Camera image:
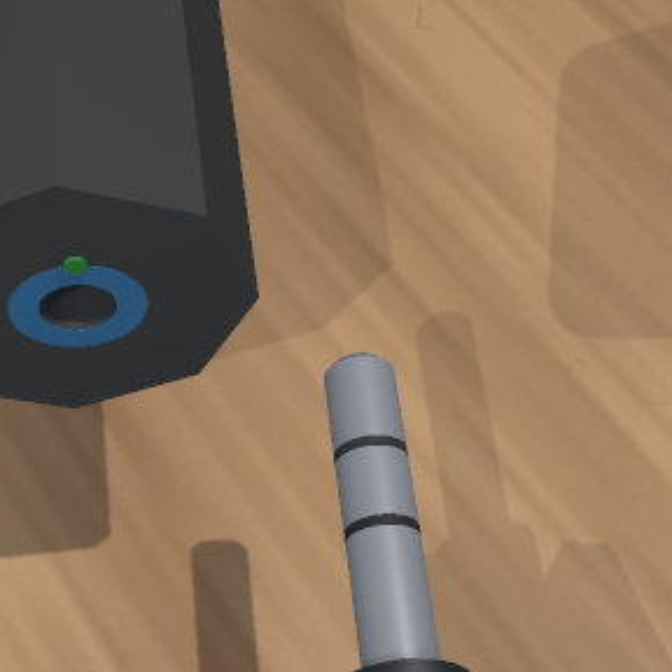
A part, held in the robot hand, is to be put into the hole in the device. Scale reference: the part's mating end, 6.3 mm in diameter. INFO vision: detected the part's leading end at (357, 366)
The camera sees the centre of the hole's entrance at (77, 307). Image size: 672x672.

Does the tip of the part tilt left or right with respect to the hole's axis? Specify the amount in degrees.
1° right

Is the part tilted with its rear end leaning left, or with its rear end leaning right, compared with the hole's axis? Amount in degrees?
1° left

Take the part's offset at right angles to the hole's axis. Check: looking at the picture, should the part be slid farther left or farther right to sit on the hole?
Farther left

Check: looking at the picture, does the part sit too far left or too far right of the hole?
Too far right

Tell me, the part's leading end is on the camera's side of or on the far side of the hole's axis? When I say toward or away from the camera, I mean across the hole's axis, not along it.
far side

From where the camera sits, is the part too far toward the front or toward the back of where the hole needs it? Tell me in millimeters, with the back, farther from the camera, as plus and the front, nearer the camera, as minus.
+14.0 mm

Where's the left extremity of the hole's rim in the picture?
(38, 312)

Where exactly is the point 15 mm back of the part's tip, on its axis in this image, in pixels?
(379, 514)

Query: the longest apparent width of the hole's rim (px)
79

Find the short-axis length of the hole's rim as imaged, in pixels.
45

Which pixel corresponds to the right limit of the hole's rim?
(116, 302)

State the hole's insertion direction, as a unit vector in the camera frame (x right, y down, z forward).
[-0.05, -0.83, 0.56]

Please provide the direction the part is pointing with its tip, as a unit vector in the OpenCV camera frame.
[-0.02, -0.83, 0.55]

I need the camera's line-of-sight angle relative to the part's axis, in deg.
58

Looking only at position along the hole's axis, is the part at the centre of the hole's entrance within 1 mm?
yes

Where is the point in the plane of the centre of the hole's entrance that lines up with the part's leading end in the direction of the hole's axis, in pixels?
(357, 364)

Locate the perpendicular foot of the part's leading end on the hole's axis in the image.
(77, 309)
